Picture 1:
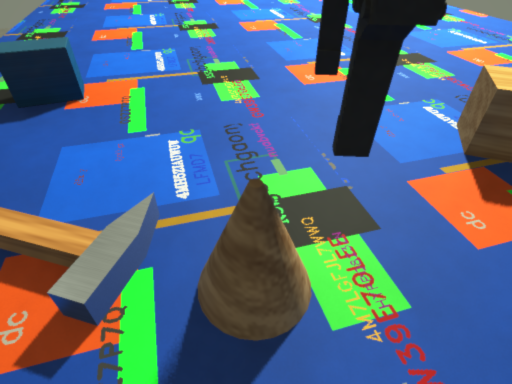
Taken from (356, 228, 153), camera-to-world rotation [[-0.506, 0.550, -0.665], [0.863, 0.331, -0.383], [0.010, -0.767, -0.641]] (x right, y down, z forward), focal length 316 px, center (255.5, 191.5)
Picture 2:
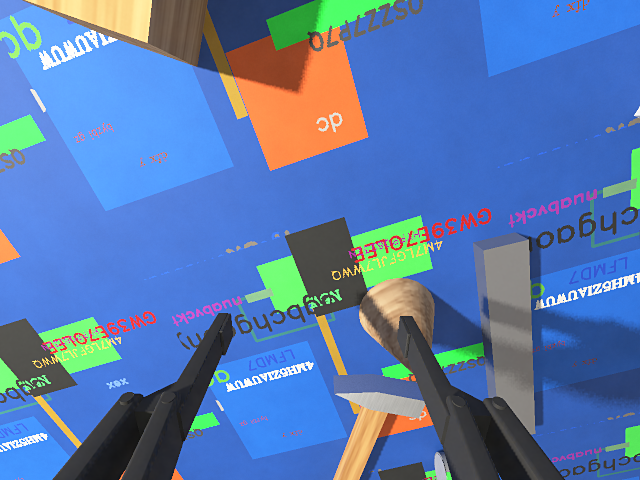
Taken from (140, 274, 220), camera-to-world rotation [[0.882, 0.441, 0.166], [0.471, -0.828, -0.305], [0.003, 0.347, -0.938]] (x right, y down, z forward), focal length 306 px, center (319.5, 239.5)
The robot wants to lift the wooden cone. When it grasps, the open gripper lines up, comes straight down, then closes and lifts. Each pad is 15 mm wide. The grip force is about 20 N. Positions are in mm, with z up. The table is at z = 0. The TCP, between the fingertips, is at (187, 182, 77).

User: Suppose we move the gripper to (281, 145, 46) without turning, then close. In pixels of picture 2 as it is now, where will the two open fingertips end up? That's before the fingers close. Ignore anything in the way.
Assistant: (342, 386) and (467, 388)

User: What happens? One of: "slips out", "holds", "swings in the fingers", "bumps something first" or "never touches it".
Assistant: never touches it
